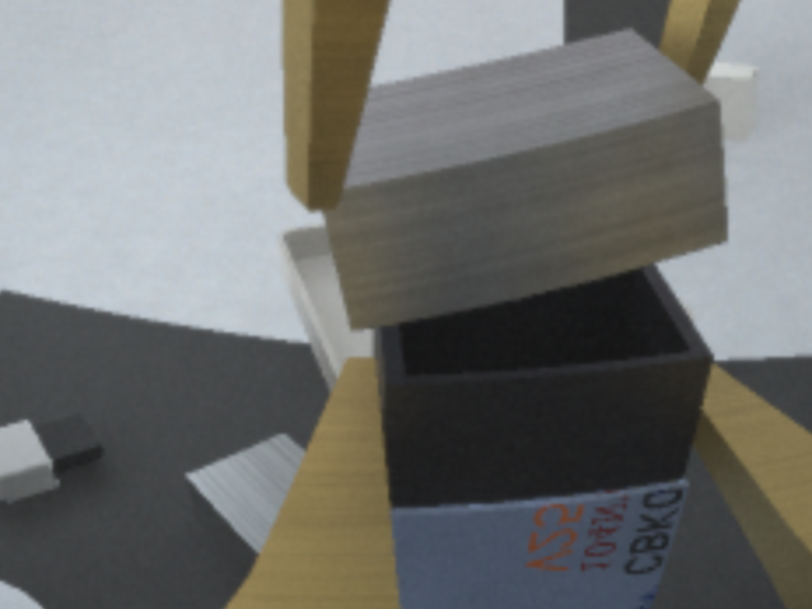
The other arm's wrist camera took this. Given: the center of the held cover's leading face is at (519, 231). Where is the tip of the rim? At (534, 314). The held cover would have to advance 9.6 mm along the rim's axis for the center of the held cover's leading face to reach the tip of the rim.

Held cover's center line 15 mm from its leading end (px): (503, 127)
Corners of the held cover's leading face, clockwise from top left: (346, 212), (644, 146), (728, 242), (351, 333)
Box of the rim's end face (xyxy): [374, 253, 714, 384]
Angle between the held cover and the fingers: 23°
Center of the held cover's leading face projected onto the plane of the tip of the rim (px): (514, 293)
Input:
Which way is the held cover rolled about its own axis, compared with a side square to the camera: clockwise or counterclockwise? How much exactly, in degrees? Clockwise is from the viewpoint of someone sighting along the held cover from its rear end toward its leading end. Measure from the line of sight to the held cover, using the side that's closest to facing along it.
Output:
Counterclockwise, 7°
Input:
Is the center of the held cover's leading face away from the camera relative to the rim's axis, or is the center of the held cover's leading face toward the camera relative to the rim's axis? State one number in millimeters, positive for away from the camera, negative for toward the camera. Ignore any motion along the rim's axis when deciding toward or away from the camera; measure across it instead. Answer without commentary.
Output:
4.8
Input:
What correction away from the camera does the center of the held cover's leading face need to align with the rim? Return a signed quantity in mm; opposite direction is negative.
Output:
-4.8
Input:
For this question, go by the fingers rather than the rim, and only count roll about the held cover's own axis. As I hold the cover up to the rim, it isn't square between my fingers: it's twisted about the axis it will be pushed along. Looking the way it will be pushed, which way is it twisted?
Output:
Clockwise
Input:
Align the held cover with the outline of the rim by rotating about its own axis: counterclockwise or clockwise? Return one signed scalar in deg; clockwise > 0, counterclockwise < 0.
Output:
0
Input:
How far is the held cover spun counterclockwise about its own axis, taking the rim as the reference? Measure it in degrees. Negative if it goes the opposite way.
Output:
0
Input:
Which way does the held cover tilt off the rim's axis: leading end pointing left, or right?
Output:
Right
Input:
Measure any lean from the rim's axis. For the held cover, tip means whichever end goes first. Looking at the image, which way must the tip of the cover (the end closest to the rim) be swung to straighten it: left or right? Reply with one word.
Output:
left
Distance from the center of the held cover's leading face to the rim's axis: 5.7 mm
